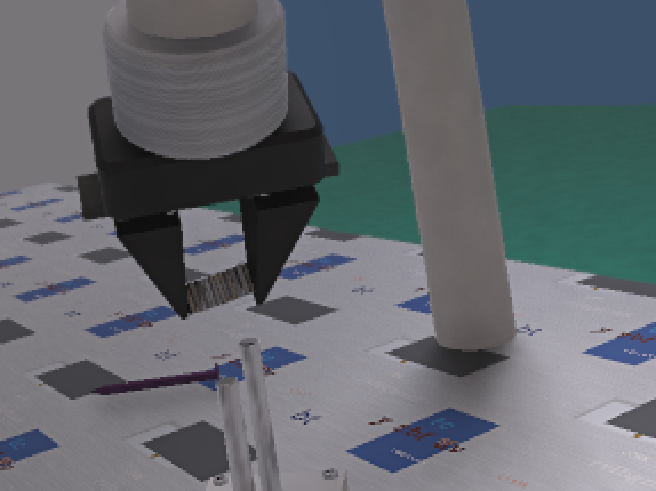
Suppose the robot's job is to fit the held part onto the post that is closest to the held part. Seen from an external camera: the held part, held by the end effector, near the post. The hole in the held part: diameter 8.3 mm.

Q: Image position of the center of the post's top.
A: (248, 340)
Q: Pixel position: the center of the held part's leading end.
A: (222, 302)
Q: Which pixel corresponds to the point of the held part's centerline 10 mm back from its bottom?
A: (214, 278)
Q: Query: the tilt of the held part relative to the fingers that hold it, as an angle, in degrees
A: 43
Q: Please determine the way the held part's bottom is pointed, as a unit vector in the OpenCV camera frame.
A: [0.33, 0.93, -0.17]
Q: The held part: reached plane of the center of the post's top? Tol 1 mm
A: No
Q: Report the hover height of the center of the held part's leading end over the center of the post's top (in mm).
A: 15
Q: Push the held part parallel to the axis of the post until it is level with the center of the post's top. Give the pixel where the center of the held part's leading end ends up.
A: (228, 338)
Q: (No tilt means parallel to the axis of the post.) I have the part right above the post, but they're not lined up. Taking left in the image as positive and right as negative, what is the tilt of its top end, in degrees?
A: 10°
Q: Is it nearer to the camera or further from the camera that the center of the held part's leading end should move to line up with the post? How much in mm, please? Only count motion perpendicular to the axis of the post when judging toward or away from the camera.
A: Hard to tell from this view: somewhere between 9 mm nearer and 4 mm further. I'd look again from closer, or from another side.
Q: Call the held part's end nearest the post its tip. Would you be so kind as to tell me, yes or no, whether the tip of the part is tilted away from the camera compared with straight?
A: No
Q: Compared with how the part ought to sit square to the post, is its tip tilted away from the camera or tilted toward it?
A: Toward it
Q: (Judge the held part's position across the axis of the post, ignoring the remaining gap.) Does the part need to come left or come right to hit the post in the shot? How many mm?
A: Right, 8 mm
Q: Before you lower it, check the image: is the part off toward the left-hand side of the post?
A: Yes
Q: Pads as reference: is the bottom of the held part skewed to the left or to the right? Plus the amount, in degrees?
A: 9 deg right
